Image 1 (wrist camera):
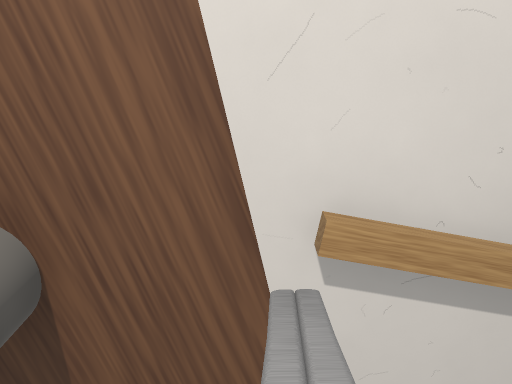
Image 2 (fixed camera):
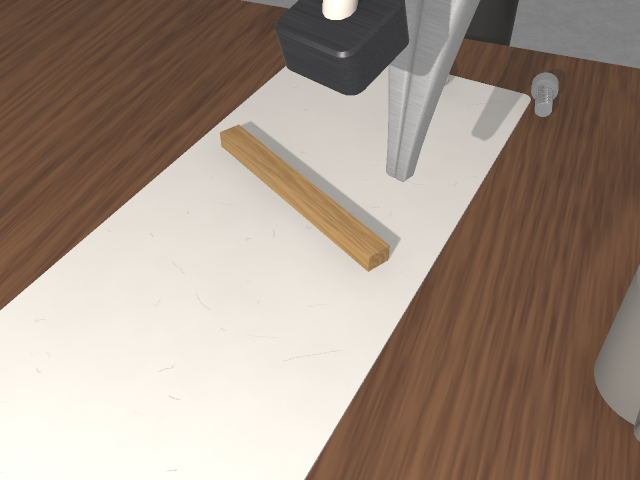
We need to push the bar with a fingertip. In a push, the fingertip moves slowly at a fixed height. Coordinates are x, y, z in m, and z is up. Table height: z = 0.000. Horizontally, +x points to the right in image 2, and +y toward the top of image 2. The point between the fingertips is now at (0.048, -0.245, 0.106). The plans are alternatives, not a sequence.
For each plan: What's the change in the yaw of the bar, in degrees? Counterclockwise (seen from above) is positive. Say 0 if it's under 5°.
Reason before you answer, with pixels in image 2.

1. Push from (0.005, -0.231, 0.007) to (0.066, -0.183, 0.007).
Center of mass: (296, 190)
Path: (325, 275) to (405, 229)
Looking along the push, its line passes 0.088 m right of the center of mass.
Pushing on the right turns it counterclockwise.
Answer: 23

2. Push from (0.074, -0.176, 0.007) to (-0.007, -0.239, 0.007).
Center of mass: (296, 190)
Path: (415, 223) to (308, 283)
Looking along the push, its line passes 0.087 m left of the center of mass.
Pushing on the left turns it clockwise.
Answer: -30

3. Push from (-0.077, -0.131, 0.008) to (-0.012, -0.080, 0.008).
Center of mass: (296, 190)
Path: (225, 185) to (305, 148)
Looking along the push, its line passes 0.041 m left of the center of mass.
Pushing on the left turns it clockwise.
Answer: -31
